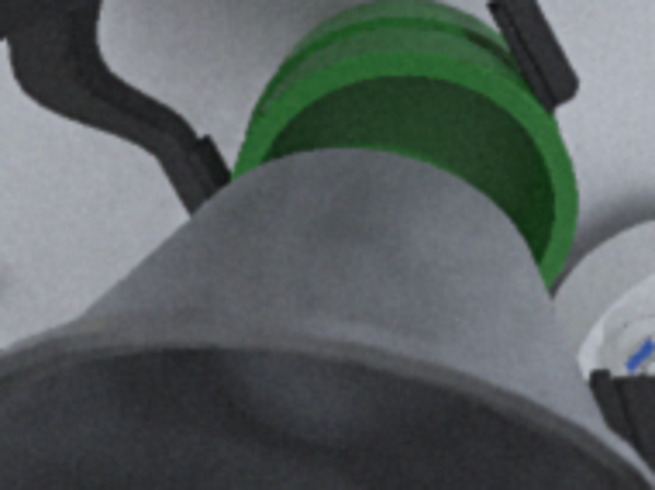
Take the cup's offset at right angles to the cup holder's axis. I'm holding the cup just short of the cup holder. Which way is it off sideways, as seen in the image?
Left.

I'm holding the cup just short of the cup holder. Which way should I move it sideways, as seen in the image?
Right.

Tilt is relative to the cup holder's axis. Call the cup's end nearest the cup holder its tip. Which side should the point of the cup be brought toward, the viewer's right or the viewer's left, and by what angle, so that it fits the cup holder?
The viewer's left, 3°

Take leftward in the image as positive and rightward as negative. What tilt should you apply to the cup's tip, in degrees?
3°

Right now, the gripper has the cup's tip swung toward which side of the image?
Right
